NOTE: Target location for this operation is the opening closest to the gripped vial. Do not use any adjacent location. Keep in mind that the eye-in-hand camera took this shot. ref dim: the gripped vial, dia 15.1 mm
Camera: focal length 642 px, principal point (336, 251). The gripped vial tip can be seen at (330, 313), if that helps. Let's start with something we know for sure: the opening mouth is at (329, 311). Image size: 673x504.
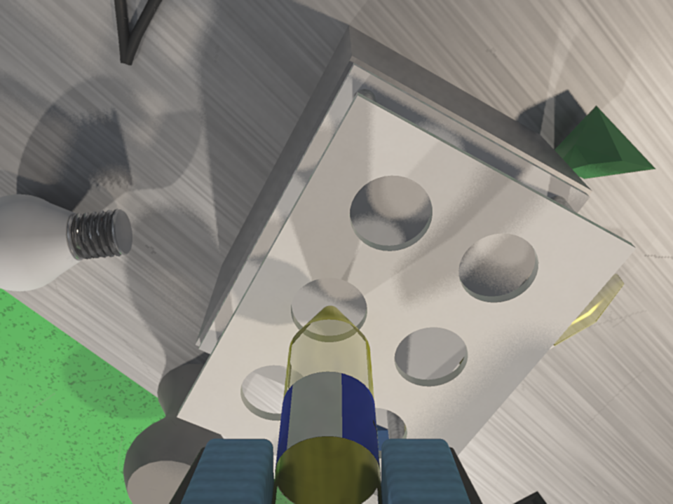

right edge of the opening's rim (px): (367, 311)
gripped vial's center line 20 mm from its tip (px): (329, 376)
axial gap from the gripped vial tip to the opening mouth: 1 mm
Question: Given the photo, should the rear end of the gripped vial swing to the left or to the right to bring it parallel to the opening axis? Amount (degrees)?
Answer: 0°
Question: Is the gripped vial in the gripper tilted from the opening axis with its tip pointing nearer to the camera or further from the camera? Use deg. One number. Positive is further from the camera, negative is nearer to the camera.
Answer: 0
